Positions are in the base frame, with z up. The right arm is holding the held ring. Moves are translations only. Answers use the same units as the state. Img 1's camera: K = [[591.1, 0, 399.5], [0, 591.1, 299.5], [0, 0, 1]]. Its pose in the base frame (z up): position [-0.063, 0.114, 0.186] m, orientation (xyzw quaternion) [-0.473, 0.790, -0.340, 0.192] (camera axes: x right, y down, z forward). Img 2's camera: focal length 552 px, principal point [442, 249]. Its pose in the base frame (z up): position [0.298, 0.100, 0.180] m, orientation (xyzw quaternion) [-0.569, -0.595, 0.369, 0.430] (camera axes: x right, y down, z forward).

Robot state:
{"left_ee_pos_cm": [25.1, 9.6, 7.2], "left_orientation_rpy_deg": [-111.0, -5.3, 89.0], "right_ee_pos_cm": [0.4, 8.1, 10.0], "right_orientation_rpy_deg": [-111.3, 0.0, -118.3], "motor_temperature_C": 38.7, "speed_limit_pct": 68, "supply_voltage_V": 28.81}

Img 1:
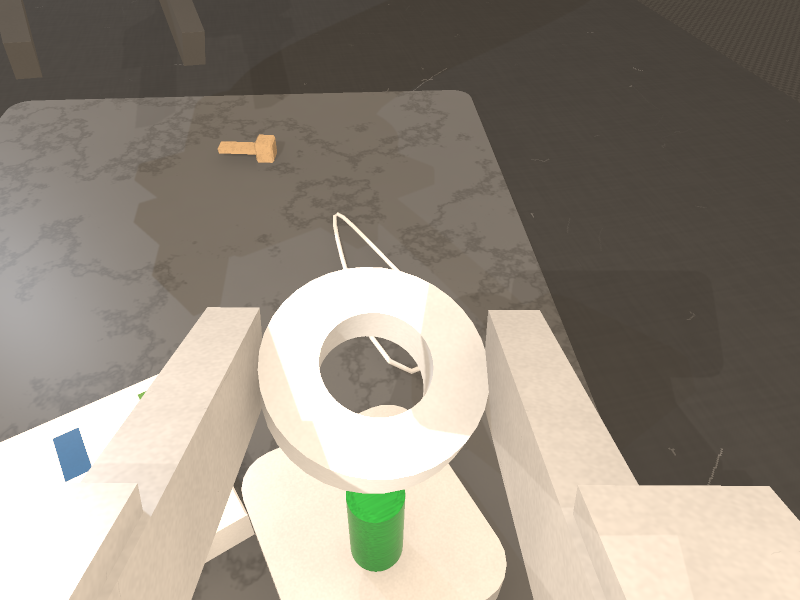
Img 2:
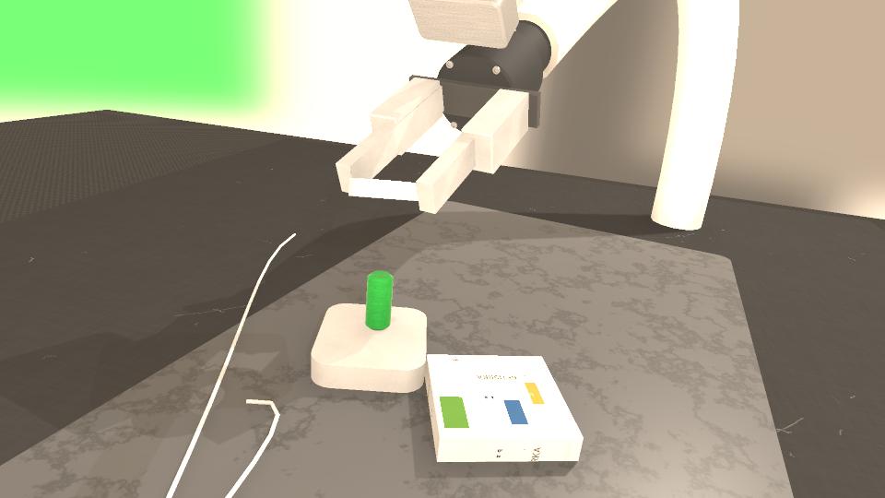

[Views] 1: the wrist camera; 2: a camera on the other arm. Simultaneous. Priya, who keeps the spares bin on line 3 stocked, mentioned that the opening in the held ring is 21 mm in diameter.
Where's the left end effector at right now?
[25.1, 9.6, 7.2]
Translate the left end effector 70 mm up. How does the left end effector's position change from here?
[0.0, 0.0, 7.0]
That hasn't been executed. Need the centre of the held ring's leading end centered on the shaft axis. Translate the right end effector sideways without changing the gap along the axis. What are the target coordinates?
[0.5, 8.0, 10.0]
